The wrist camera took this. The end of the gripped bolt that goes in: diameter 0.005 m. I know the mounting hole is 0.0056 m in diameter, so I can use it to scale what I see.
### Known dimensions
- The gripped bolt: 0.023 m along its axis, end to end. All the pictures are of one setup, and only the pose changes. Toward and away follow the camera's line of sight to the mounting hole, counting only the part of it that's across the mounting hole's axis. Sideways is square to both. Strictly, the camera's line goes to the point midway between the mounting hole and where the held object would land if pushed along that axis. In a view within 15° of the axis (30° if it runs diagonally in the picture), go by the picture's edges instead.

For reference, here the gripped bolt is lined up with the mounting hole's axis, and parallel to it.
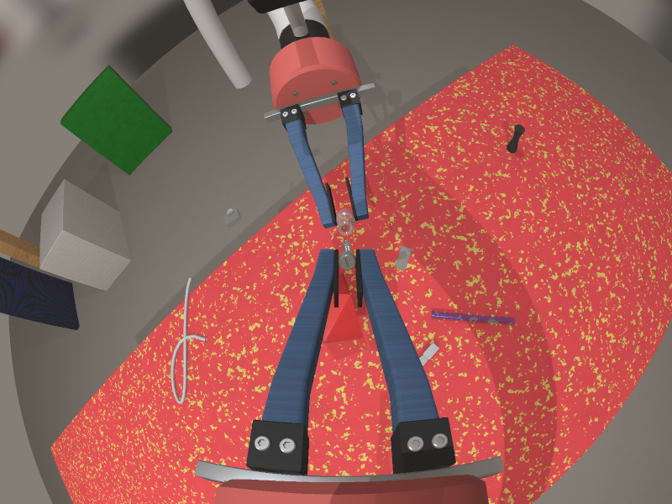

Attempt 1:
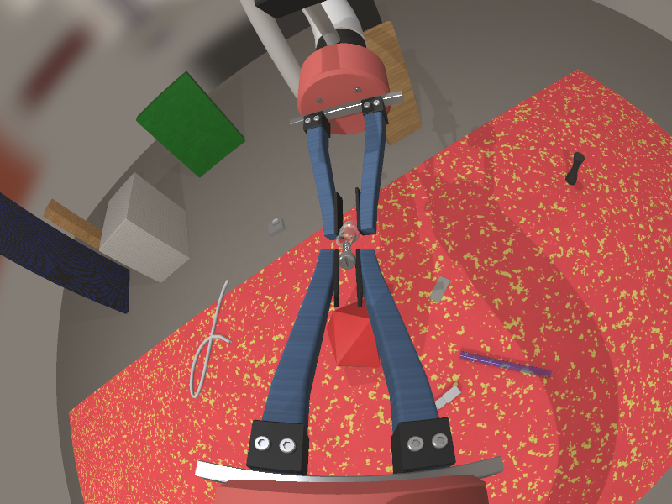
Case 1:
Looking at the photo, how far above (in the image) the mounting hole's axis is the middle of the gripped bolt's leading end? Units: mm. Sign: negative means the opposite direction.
-0.7
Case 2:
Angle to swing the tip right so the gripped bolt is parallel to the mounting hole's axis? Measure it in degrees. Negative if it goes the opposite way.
15
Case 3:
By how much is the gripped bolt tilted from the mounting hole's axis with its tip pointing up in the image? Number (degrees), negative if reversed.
5
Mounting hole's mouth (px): x=343, y=241
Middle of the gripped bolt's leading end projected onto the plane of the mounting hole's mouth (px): x=347, y=243

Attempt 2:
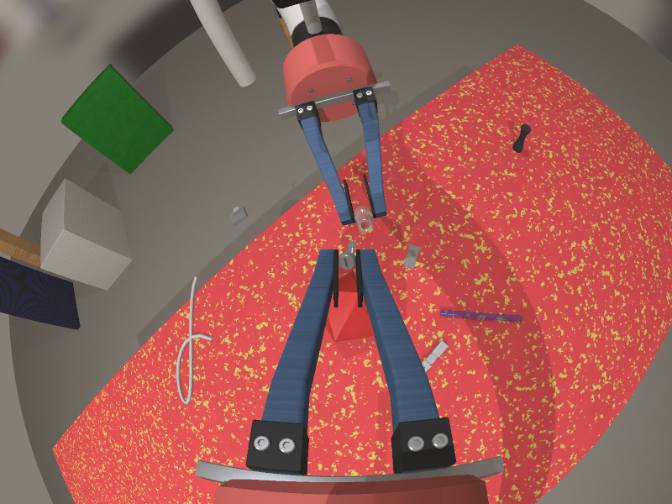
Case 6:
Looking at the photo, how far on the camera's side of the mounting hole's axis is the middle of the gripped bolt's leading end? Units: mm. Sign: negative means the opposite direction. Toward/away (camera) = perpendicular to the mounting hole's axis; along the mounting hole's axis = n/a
-0.5
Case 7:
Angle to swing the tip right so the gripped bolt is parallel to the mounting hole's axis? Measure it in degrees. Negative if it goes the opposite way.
-10
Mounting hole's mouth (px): x=365, y=226
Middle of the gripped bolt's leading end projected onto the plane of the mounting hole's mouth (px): x=351, y=228

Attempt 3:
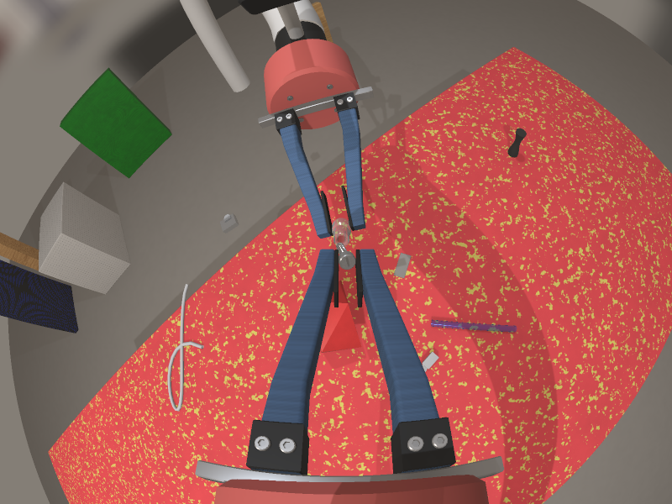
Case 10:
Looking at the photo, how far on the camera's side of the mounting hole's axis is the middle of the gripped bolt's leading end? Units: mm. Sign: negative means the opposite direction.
1.7
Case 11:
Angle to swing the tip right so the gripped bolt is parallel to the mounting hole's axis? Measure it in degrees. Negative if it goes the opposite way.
12
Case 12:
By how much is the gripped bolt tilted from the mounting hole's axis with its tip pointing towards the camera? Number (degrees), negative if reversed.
-3
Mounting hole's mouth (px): x=341, y=240
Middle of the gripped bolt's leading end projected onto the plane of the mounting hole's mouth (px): x=339, y=238

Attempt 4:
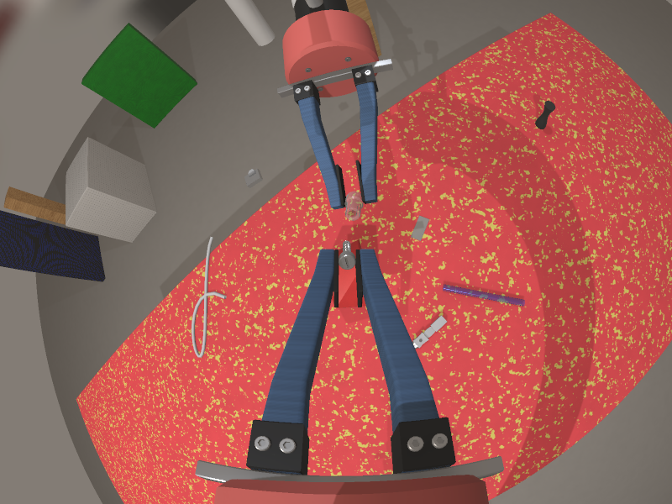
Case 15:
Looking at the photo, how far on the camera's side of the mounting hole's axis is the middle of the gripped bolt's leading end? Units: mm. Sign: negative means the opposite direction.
-3.0
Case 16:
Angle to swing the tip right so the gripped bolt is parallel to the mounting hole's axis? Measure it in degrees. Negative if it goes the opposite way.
5
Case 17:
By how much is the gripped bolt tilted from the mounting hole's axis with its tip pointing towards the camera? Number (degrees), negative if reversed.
-10
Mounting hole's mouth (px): x=352, y=214
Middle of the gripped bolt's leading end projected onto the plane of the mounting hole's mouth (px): x=350, y=217

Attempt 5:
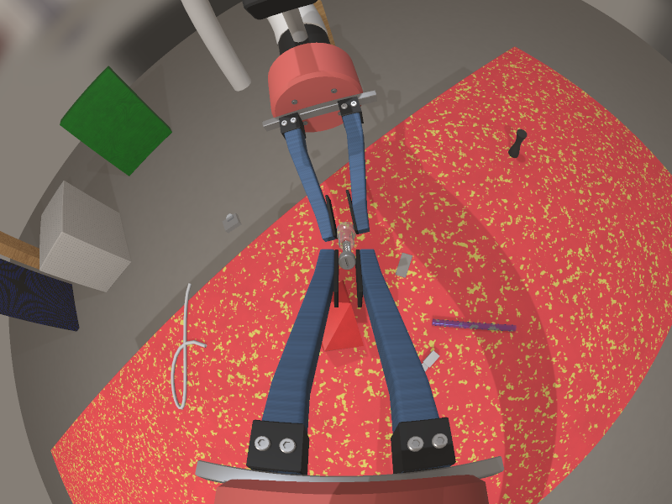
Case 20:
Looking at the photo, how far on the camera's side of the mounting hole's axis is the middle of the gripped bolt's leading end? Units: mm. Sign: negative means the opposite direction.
7.3
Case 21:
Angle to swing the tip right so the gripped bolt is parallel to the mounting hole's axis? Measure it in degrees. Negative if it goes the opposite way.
0
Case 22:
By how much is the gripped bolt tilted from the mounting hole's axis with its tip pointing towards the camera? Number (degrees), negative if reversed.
0
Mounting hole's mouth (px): x=346, y=244
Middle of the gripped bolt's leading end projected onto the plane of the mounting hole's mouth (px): x=346, y=234

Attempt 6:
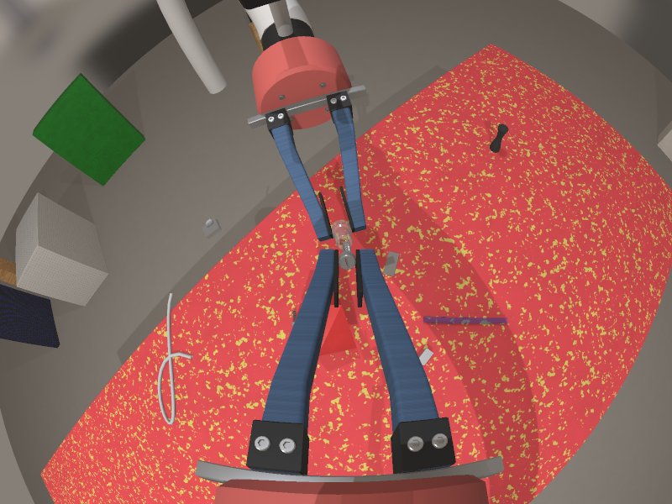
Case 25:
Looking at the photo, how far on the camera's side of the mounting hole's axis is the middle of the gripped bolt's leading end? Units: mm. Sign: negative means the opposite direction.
2.0
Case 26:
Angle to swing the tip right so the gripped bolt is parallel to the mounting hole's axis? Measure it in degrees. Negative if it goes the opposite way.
-5
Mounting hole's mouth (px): x=344, y=242
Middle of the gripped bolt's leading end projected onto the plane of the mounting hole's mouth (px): x=345, y=239

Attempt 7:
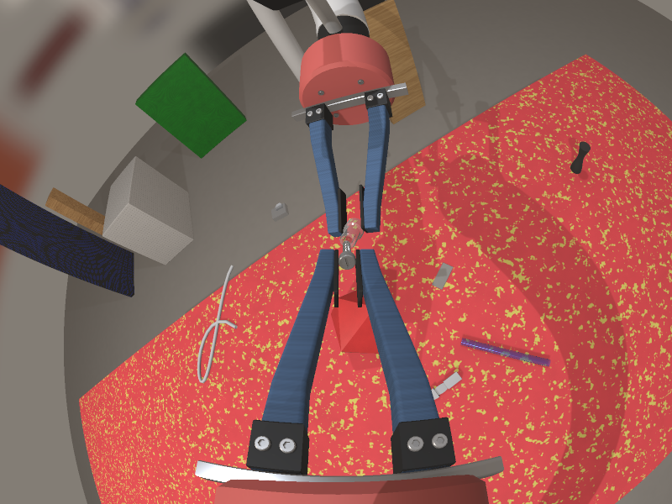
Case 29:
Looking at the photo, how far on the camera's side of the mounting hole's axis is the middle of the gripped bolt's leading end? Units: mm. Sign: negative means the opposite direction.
0.1
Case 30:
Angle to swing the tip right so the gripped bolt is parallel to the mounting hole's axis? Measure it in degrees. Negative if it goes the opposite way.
14
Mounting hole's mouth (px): x=347, y=241
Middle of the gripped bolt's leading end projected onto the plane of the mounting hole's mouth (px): x=348, y=241
